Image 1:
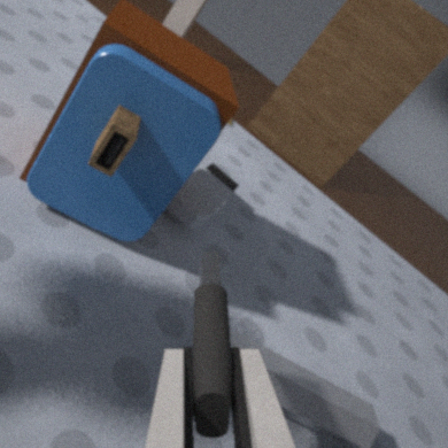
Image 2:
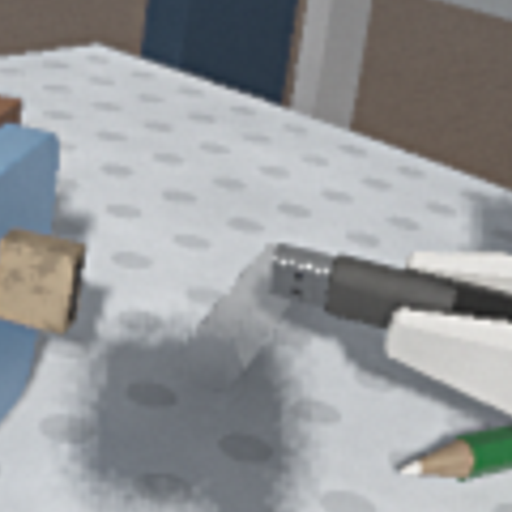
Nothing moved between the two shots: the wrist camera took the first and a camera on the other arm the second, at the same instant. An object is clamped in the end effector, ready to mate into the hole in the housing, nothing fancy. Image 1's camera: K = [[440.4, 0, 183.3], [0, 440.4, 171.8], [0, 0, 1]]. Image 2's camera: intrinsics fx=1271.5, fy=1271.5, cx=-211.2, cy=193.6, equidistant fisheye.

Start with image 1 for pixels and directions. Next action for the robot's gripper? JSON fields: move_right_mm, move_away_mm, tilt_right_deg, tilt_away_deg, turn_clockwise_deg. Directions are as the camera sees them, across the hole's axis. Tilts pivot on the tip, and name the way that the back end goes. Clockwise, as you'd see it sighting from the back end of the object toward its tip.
{"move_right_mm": -28.3, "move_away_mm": -13.1, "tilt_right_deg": 2, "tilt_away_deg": 1, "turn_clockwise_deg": 33}
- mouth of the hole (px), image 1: [112, 151]
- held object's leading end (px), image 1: [209, 270]
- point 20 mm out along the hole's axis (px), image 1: [100, 188]
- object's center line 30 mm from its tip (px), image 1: [211, 382]
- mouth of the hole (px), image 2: [75, 290]
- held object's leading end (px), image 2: [273, 268]
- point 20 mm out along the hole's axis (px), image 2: [180, 317]
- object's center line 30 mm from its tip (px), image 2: [418, 305]
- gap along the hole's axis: 31.7 mm
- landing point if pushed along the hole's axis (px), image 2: [123, 231]
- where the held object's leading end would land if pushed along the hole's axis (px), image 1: [204, 198]
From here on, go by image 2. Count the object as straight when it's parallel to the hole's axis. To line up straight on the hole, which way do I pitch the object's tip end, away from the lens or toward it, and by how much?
Toward the lens, 2°
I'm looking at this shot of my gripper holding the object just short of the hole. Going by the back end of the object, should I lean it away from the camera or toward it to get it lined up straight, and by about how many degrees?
Away from the camera, 2°
